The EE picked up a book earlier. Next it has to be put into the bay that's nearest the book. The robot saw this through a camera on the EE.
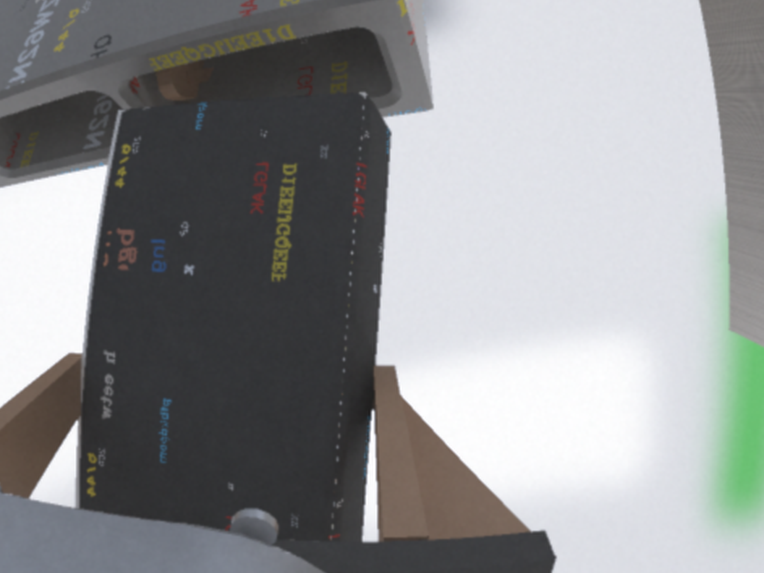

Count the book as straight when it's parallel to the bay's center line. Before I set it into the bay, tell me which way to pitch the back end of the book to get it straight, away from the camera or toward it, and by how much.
Toward the camera by 15°
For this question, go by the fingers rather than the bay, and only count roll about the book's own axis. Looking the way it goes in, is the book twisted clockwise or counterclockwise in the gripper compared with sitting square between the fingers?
It's twisted counterclockwise in the gripper.
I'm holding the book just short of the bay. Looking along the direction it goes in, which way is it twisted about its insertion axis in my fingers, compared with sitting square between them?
Counterclockwise
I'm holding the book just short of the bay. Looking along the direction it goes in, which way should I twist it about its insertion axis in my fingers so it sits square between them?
Clockwise
